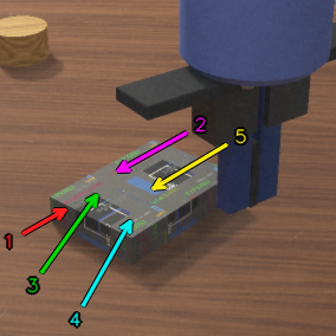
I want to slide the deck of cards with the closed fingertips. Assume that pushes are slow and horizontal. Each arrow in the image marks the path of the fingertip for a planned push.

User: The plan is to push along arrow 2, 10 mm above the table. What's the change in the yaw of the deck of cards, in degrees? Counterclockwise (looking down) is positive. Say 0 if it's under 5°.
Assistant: 34
